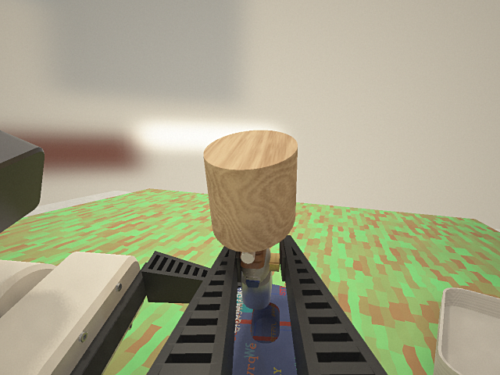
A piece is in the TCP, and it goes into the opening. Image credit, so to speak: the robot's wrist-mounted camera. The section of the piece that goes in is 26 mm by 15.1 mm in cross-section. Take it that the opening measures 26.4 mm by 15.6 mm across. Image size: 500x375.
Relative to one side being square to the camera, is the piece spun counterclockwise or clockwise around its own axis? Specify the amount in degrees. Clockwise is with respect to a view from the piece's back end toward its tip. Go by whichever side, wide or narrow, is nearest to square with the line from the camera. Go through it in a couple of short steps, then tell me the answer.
Across its tip, its midline runs from [245, 290] to [270, 292]
Square to the camera, that would run from [244, 291] to [270, 290]
So it's rolled about 9° clockwise
Final answer: clockwise, 9°
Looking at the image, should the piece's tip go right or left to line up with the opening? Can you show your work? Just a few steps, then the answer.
Tip at [257, 291], opening at [265, 321]
Gap along the axis ≈ 14.6 mm
Pushed straight in, it lands at [259, 310]
Its miss has a component of 5.9 px left
Scale that way ≈ 1.77 px/mm
Offset = 5.9 / 1.77 = 3.3 mm
Final answer: right
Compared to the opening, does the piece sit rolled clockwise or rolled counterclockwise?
clockwise
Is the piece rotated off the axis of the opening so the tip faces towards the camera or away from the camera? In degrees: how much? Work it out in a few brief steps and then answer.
Tip at [257, 291]
50 mm back along its center line: [254, 213]
If it were straight, that would be at [252, 213]
The difference has a component of 0.1 px towards the camera
At about 1.05 px/mm, that's 0.1 / 1.05 = 0.1 mm
Its back end leans asin(0.1 / 50) = 0° that way
Final answer: 0°
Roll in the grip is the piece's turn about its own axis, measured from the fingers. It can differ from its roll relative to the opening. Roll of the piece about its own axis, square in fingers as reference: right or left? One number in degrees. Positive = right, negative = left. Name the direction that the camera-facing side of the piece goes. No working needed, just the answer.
-8
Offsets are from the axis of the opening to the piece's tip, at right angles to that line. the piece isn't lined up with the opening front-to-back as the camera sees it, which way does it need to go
forward, toward the camera
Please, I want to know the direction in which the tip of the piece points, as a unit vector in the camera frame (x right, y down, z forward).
[0.05, 0.90, 0.43]
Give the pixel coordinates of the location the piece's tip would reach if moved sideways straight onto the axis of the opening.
[264, 301]
